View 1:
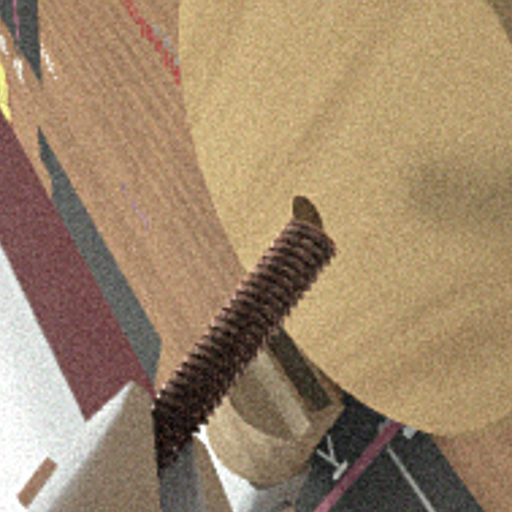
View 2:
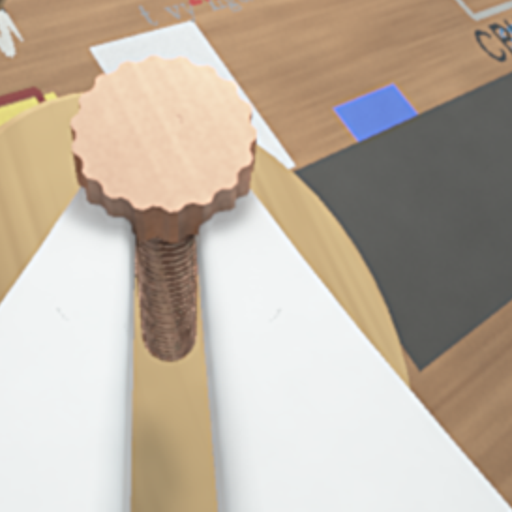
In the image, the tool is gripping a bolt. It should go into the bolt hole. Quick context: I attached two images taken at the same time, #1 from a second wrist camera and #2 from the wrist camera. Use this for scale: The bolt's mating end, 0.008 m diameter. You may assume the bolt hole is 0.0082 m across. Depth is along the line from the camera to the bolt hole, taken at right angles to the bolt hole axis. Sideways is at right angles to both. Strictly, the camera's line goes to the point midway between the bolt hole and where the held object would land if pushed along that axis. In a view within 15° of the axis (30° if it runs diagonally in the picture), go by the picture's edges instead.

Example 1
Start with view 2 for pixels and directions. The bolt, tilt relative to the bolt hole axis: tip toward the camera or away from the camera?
away

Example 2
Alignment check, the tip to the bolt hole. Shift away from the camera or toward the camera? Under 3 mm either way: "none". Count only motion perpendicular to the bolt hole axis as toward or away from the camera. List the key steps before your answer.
View 2: tip at (169, 334), bolt hole at (138, 253)
View 1: tip at (313, 236), bolt hole at (307, 219)
Let g be the gap along the axis, d the offset away from view 2's camera, and s the offset downward in view 2
s ≈ 11.6 mm
In view 2 it looks -4.4 mm out along the axis: 0.62 g + 0.79 d - 0.05 s = -4.4
In view 1 it looks 0.2 mm out along the axis: 0.88 g + 0.29 d - 0.37 s = 0.2
Solving: g = 9.0 mm, d = -11.9 mm
=> away

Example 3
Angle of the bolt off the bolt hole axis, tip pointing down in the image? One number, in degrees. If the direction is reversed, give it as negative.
19
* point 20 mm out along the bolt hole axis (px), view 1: (196, 265)
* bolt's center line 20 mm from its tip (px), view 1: (224, 352)
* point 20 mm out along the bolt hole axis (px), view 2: (197, 193)
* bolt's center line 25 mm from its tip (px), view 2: (166, 249)
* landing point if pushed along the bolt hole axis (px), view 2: (140, 358)
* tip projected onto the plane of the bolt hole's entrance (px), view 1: (369, 213)
